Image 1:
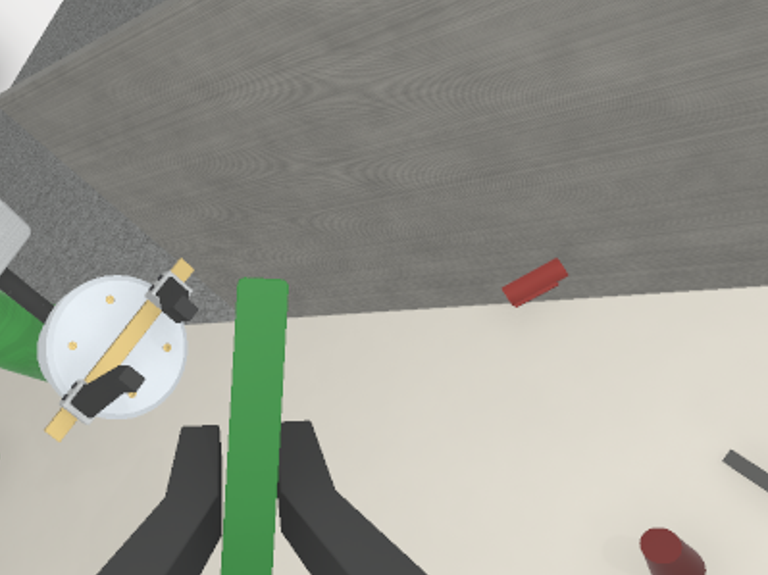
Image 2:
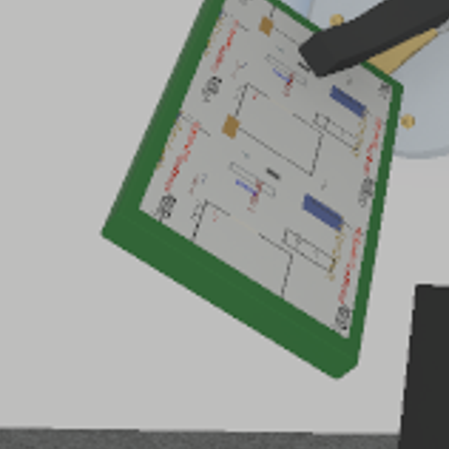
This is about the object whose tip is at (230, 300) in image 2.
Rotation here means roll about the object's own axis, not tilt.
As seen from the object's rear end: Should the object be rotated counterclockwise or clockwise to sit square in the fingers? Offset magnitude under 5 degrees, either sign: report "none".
counterclockwise

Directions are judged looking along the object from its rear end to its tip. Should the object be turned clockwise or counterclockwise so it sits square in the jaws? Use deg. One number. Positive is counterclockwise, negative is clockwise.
6
